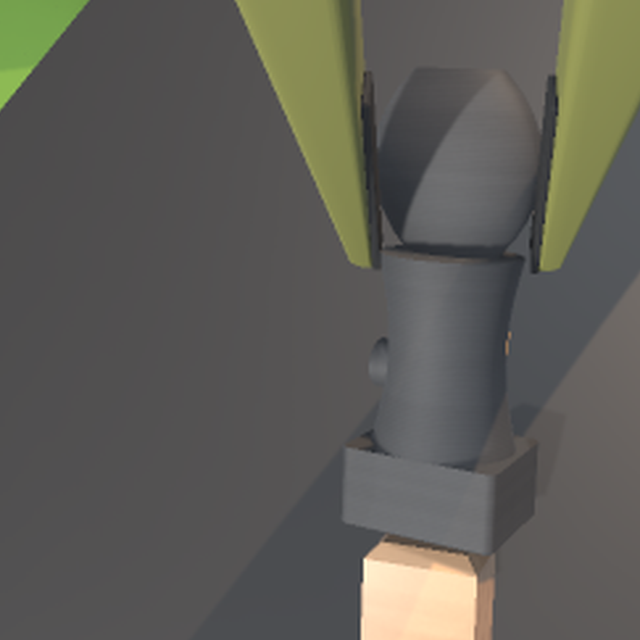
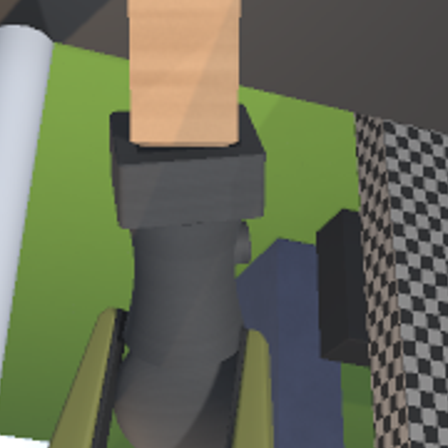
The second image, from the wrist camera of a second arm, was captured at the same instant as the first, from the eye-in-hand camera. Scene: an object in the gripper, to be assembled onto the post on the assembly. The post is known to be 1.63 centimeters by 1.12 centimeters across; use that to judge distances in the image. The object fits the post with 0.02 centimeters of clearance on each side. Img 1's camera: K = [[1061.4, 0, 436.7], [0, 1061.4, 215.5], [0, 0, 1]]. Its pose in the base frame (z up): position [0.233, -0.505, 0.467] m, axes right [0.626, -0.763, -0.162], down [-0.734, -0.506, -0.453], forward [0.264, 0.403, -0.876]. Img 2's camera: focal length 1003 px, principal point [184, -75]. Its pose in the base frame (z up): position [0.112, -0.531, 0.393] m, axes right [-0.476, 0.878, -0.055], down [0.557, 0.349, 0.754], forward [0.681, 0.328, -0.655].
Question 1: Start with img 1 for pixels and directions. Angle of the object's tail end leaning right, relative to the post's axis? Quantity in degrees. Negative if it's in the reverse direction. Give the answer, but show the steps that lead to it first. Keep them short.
Leading end at [439, 518]
50 mm back along its center line: [455, 176]
If it were straight, that would be at [455, 176]
The difference has a component of 0.0 px right
At about 7.08 px/mm, that's 0.0 / 7.08 = 0.0 mm
Its tail end leans asin(0.0 / 50) = 0° that way
Final answer: 0
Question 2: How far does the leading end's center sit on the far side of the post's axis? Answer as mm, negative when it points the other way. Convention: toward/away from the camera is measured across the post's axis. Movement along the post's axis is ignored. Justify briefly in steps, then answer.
Img 1: leading end at [439, 518], post at [431, 539]
Img 2: leading end at [184, 132], post at [184, 135]
Let g be the gap along the axis, d the offset away from img 1's camera, and s the offset to the right in img 1
s ≈ 1.0 mm
In img 1 it looks 3.0 mm out along the axis: 0.92 g + 0.38 d = 3.0
In img 2 it looks -0.6 mm out along the axis: 0.88 g - 0.46 d - 0.13 s = -0.6
Solving: g = 1.6 mm, d = 4.1 mm
Final answer: 4.1
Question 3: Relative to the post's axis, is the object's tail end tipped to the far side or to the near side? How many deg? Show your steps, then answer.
If it were straight, the object would be seen about 68° from end-on
It's seen about 68° from end-on
Its tail end leans 68 - 68 = 0°
Final answer: 0°
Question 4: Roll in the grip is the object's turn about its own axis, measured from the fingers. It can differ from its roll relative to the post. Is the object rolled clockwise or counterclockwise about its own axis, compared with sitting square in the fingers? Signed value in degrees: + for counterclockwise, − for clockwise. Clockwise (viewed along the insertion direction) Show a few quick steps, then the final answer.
Across its leading end, its midline runs from [368, 502] to [515, 534]
Square in the fingers, that would run from [359, 513] to [520, 522]
So it's rolled about 24° clockwise
Final answer: -24
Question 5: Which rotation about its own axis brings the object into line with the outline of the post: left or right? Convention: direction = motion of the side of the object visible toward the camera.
right
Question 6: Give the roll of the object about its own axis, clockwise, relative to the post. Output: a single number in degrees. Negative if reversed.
8
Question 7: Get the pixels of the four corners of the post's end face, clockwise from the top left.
[398, 523], [479, 536], [467, 555], [382, 541]
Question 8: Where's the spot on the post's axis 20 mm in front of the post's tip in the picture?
[438, 401]
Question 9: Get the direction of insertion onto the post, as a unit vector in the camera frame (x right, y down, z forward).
[-0.04, 0.99, 0.10]
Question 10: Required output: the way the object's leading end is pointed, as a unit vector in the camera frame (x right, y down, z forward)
[-0.04, 0.99, 0.10]
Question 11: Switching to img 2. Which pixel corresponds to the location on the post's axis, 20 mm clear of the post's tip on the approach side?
[184, 244]
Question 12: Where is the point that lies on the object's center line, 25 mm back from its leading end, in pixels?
[184, 263]
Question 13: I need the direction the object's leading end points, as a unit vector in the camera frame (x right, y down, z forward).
[0.00, -0.96, -0.29]
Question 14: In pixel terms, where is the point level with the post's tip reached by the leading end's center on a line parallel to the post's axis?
[184, 123]
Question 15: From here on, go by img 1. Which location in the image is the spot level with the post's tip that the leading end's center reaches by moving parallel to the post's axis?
[439, 528]
